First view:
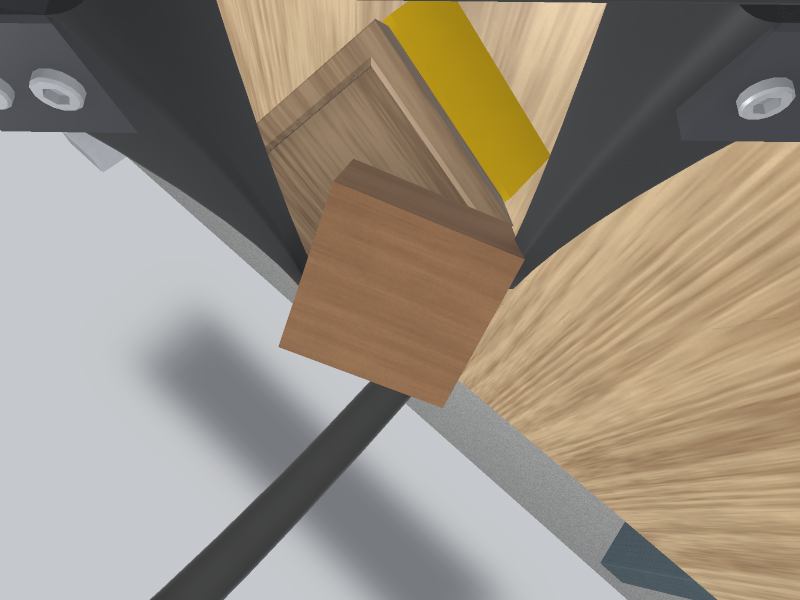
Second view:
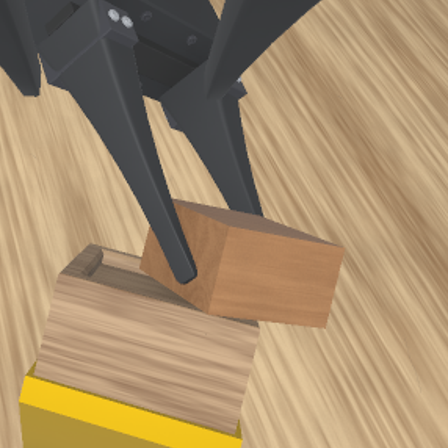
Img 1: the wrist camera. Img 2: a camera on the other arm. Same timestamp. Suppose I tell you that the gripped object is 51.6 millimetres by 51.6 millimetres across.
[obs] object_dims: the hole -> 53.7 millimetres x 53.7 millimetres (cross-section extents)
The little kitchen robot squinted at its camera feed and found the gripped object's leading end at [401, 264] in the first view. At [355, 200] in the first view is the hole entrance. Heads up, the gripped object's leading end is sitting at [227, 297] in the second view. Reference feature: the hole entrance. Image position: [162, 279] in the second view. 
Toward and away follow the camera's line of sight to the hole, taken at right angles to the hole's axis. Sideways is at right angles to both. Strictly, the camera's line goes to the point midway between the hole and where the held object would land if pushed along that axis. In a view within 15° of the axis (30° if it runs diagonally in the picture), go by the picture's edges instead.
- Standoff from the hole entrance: 0.1 mm
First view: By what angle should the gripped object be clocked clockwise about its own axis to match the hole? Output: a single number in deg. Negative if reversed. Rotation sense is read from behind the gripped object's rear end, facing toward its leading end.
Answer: 32
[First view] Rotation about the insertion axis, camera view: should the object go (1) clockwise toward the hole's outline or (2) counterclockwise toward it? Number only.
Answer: 1
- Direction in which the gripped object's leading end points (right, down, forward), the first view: [0.08, -0.44, 0.90]
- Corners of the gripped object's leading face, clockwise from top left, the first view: [353, 158], [510, 223], [442, 354], [304, 301]
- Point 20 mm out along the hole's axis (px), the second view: [175, 229]
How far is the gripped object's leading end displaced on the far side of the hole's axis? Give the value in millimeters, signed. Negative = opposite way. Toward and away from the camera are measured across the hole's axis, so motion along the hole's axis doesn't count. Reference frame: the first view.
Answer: 14.7
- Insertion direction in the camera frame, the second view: [-0.24, 0.97, -0.01]
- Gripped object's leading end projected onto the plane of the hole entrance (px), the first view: [401, 264]
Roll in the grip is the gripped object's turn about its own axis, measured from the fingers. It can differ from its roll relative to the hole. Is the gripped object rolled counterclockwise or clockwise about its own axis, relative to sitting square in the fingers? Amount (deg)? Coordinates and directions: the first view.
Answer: Clockwise, 21°
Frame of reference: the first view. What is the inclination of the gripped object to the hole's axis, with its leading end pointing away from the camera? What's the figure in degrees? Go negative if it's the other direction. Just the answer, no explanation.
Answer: 0
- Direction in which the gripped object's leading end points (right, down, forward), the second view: [-0.24, 0.97, -0.01]
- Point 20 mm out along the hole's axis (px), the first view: [344, 218]
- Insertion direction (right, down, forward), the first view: [0.08, -0.44, 0.90]
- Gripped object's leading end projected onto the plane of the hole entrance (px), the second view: [227, 297]
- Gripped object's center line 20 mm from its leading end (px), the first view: [396, 290]
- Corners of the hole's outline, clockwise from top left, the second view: [104, 250], [228, 283], [235, 315], [85, 274]
